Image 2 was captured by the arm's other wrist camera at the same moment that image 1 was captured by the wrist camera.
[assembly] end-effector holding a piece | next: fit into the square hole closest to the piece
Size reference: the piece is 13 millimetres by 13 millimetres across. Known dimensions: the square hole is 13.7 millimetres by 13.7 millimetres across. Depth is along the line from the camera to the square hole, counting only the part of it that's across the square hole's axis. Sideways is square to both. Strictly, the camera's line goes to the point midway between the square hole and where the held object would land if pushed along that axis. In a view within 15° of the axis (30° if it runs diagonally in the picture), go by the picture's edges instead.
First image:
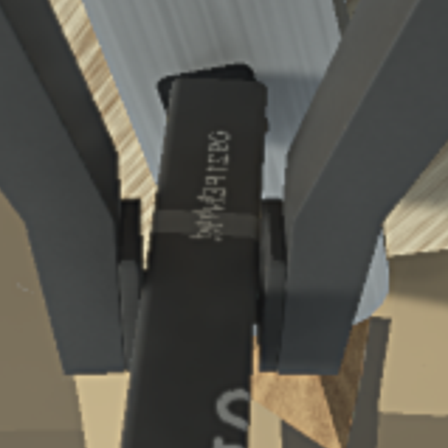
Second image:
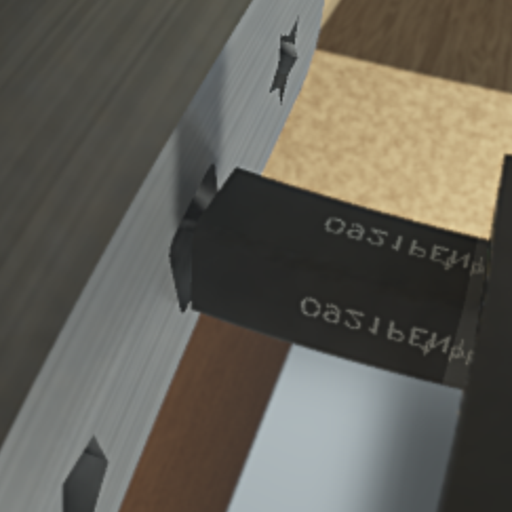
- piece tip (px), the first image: (218, 116)
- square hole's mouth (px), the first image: (213, 107)
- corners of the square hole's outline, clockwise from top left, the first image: (152, 79), (250, 60), (272, 135), (179, 151)
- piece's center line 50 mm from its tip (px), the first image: (192, 387)
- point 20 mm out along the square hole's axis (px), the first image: (210, 199)
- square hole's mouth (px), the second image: (197, 239)
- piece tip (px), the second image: (214, 238)
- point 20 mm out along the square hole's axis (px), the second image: (371, 287)
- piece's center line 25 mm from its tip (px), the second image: (433, 304)
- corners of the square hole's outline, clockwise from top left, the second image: (214, 156), (222, 230), (182, 319), (167, 249)
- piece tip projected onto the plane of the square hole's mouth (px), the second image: (197, 233)
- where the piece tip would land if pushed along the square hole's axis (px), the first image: (219, 108)

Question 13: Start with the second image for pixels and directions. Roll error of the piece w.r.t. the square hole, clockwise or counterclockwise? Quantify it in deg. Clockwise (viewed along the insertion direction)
clockwise, 15 degrees

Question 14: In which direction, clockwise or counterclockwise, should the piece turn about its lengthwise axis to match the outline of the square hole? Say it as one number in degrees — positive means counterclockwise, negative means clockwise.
15

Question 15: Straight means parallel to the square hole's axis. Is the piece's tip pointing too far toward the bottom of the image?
No

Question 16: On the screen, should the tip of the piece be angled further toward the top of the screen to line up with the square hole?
No

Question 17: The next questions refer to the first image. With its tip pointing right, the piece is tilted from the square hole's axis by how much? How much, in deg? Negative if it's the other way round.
2
